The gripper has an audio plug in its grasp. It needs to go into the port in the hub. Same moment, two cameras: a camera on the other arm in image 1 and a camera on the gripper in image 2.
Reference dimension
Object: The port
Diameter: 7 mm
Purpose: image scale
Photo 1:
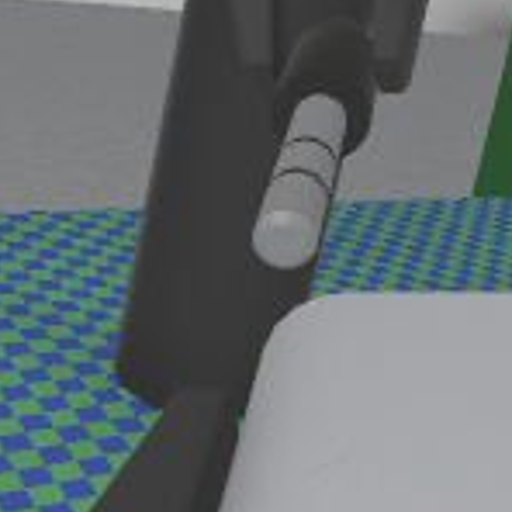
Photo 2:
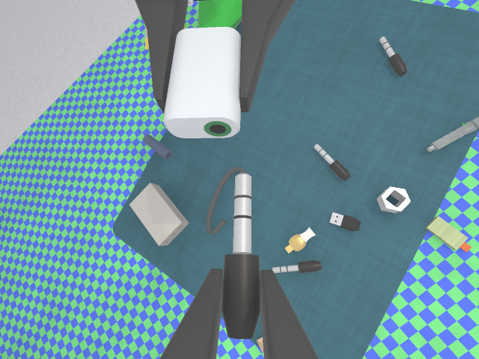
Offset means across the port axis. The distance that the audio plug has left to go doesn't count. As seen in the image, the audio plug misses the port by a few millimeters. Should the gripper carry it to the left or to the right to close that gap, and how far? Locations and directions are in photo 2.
To the left, 11 mm

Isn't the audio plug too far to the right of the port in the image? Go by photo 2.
Yes

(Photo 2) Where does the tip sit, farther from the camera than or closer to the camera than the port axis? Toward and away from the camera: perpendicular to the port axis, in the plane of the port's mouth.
closer

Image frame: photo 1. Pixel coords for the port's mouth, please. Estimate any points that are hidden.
(383, 388)

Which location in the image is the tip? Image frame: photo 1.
(283, 245)

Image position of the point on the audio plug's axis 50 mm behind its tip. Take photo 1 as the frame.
(338, 55)

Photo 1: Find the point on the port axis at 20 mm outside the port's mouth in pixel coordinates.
(398, 255)

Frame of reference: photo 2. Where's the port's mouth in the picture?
(217, 129)

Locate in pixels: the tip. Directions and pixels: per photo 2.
(243, 175)

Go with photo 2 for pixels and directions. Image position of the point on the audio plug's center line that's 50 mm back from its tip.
(240, 322)

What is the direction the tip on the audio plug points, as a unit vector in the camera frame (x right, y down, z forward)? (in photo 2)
[0.02, -0.93, 0.37]

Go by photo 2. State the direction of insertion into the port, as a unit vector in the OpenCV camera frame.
[0.02, -0.93, 0.37]

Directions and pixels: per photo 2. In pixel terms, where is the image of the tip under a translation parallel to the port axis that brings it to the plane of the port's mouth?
(244, 128)

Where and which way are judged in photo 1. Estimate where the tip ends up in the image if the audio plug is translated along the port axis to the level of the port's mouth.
(242, 384)

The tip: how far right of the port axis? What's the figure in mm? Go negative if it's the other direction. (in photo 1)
-11

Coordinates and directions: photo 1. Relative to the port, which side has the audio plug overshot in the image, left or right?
Left
